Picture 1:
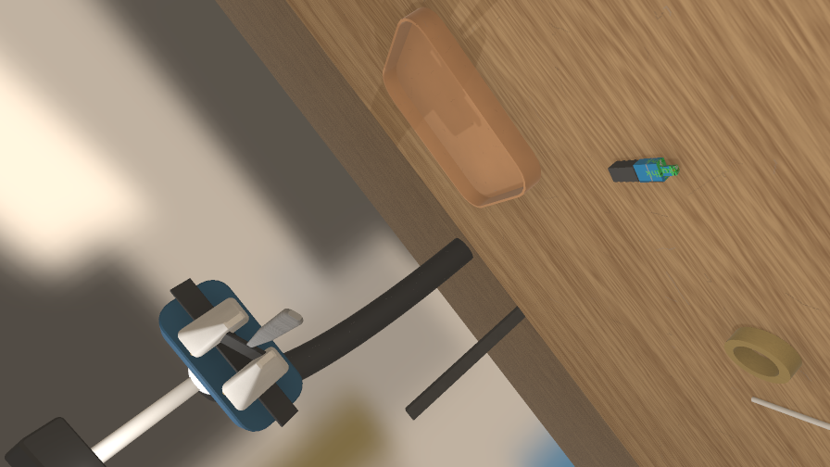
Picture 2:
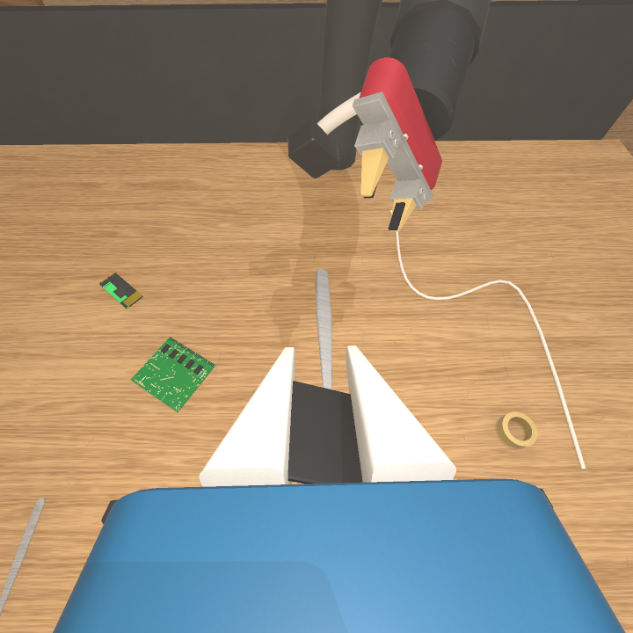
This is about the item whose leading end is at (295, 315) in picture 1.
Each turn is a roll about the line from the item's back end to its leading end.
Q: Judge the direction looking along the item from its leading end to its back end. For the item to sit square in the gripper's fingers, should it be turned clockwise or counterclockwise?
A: Clockwise
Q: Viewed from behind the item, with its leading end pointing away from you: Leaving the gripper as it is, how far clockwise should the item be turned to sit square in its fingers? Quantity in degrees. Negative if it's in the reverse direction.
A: -20
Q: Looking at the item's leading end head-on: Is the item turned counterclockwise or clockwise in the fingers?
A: Counterclockwise
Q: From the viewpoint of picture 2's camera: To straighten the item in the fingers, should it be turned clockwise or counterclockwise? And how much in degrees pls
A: 20° counterclockwise
